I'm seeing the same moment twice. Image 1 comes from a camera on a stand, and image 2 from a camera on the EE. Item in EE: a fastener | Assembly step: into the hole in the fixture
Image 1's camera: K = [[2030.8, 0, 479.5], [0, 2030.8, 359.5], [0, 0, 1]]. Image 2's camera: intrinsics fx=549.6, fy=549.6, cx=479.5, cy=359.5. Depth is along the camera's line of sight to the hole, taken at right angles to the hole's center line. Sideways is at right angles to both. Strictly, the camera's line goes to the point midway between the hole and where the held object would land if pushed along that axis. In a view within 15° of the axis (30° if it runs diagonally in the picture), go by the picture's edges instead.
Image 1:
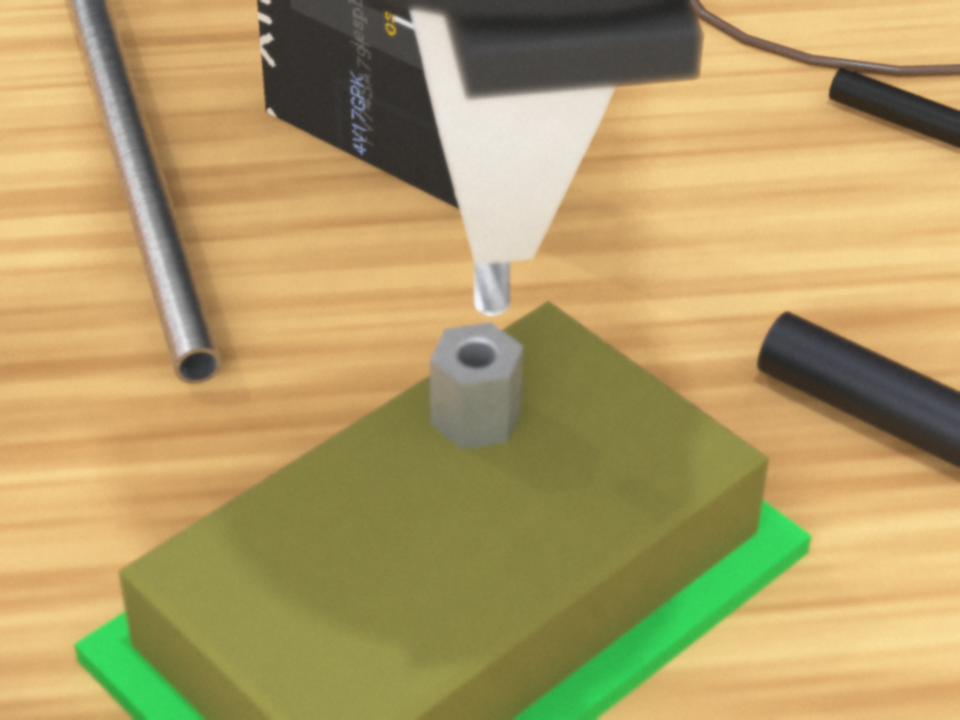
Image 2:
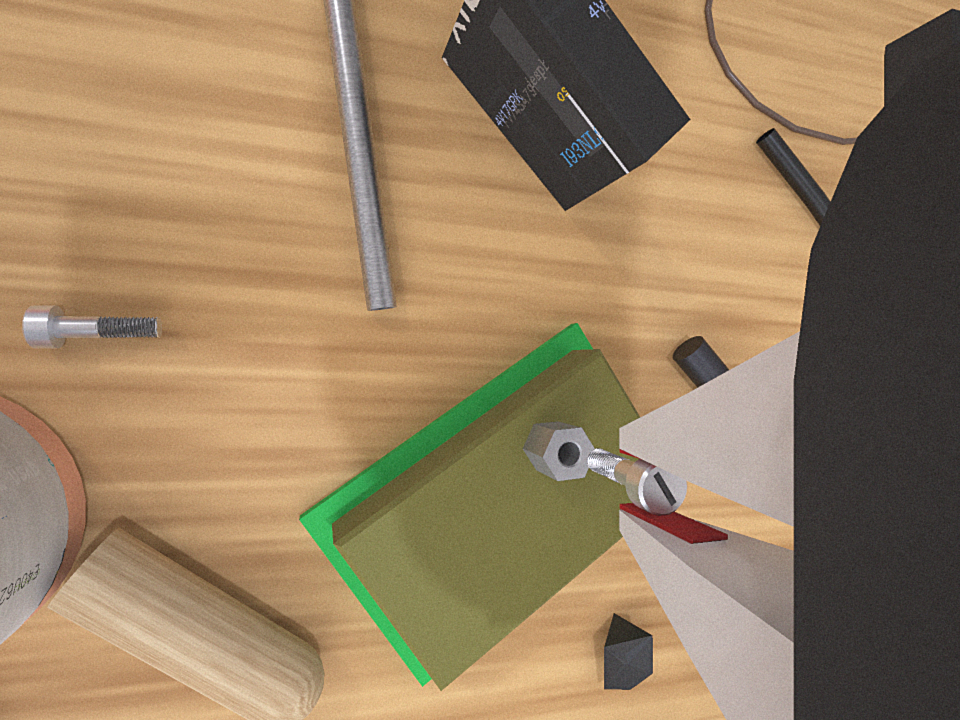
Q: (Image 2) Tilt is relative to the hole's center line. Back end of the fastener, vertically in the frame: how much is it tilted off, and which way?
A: 2°, down
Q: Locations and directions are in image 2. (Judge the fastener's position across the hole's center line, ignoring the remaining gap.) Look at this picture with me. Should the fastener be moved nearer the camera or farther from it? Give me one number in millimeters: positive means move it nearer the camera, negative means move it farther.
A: +2 mm
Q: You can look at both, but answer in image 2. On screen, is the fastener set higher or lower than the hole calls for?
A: higher
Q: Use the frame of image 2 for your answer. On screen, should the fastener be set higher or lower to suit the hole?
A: lower
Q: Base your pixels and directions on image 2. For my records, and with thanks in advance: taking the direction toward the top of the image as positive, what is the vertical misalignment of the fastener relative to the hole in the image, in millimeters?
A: +1 mm
